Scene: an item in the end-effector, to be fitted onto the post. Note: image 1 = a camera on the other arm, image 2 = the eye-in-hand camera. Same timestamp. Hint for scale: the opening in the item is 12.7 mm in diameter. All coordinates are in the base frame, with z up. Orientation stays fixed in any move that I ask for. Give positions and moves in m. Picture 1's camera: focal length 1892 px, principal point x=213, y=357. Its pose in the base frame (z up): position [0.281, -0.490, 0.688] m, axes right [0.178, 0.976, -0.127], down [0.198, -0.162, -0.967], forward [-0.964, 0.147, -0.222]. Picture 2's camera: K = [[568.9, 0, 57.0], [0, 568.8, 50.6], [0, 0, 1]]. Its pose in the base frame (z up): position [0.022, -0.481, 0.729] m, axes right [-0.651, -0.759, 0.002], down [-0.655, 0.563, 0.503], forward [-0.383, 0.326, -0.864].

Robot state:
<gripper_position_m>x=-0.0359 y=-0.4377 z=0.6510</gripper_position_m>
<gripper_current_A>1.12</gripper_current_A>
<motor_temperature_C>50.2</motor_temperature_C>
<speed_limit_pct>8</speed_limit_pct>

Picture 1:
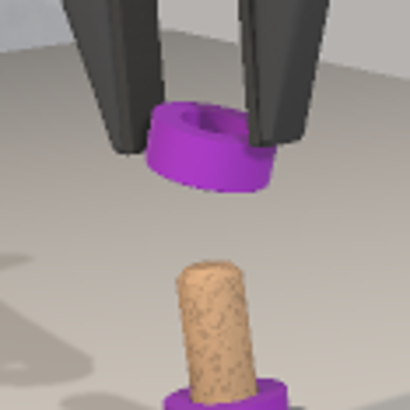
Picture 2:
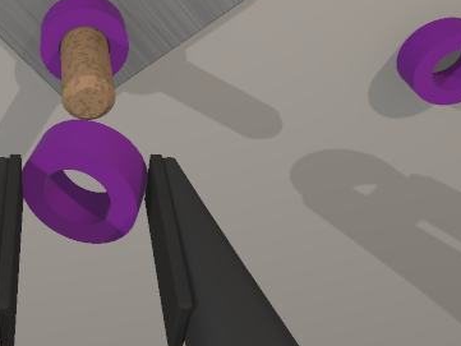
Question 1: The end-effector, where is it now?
x=-0.0359 y=-0.4377 z=0.6510

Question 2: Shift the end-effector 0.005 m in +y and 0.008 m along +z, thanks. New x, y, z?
x=-0.0359 y=-0.4327 z=0.6590
